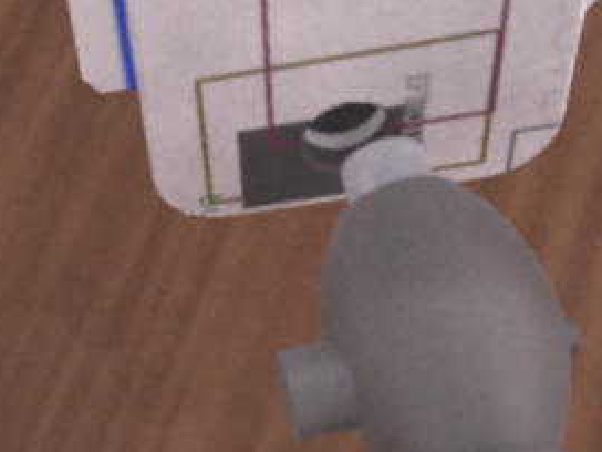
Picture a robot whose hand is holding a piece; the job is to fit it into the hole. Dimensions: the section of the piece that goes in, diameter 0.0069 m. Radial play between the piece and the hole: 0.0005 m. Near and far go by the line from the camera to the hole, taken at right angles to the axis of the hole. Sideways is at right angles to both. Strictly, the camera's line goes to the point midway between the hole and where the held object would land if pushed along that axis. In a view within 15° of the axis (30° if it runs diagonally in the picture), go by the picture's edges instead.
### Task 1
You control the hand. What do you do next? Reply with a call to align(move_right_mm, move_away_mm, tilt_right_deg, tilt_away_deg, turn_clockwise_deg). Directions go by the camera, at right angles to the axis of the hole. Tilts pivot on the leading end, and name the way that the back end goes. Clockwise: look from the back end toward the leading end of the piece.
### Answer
align(-2.2, 3.0, -3, -16, 0)
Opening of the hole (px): (348, 138)
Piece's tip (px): (380, 159)
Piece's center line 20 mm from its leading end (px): (450, 371)
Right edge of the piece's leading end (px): (421, 145)
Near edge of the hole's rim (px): (339, 107)
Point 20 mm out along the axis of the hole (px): (390, 305)
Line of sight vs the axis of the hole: 44°
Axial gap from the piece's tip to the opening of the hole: 6.7 mm
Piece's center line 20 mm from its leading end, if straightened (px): (429, 342)
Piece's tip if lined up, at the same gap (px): (361, 190)
